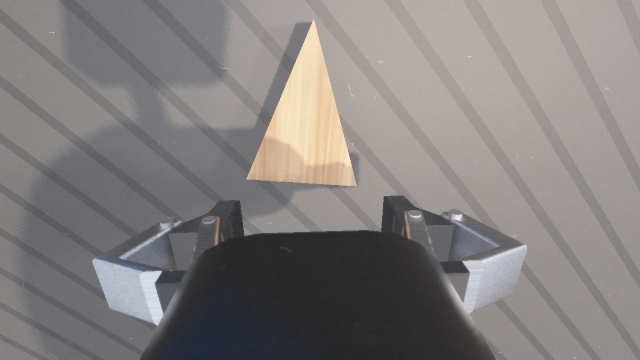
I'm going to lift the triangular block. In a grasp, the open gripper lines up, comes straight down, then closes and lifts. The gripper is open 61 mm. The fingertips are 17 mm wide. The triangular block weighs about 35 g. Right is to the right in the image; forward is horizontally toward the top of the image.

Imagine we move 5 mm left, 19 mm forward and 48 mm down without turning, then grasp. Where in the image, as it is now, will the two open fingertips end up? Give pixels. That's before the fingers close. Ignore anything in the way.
(246, 143) and (357, 140)

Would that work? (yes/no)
yes

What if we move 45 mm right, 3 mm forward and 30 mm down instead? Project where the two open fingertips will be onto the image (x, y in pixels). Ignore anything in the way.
(340, 181) and (456, 178)

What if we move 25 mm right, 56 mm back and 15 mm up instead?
(302, 337) and (433, 332)

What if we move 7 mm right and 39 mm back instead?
(264, 287) and (389, 283)
